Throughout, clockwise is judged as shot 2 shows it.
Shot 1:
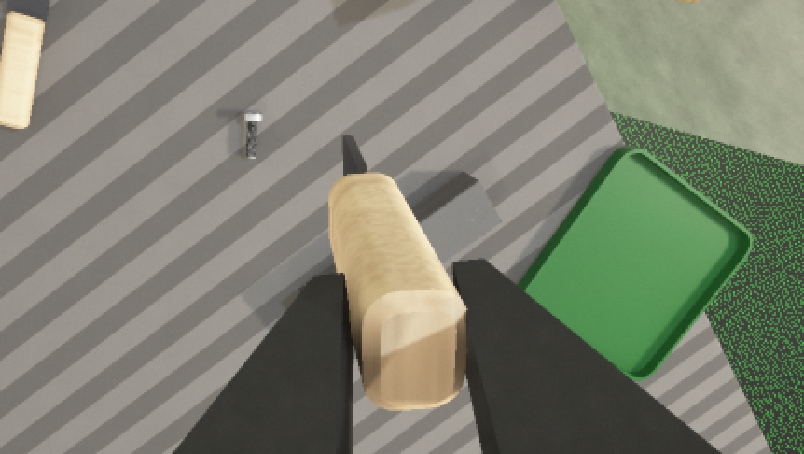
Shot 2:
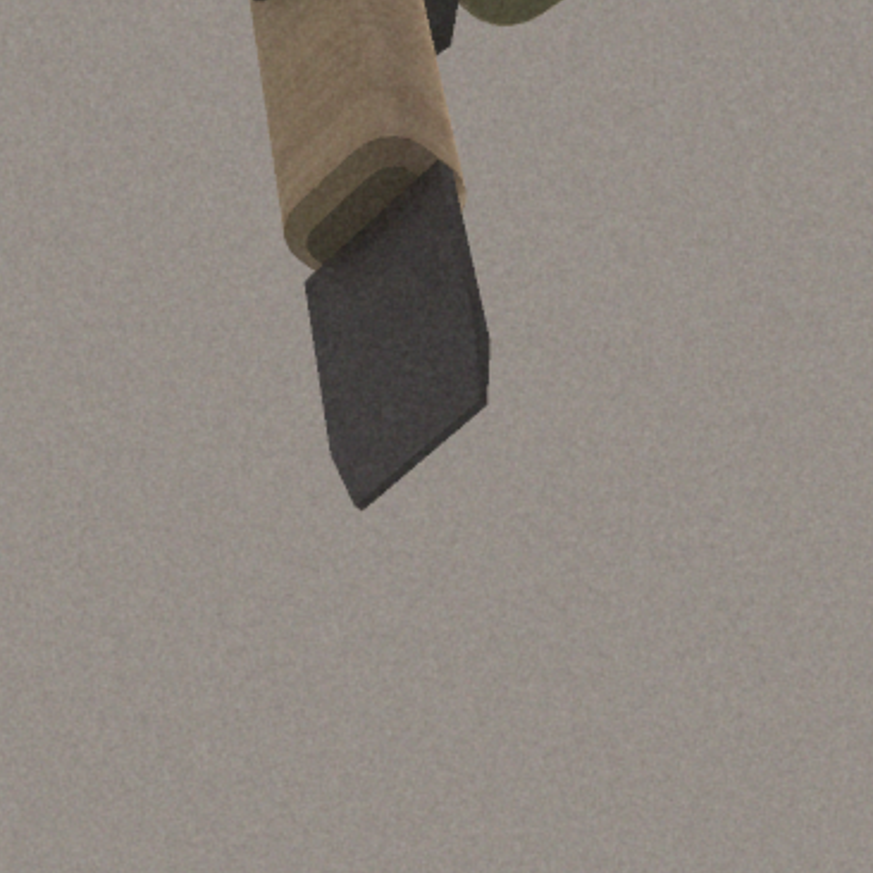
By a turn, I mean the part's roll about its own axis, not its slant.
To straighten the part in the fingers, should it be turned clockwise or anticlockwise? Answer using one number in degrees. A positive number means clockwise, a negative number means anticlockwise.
6
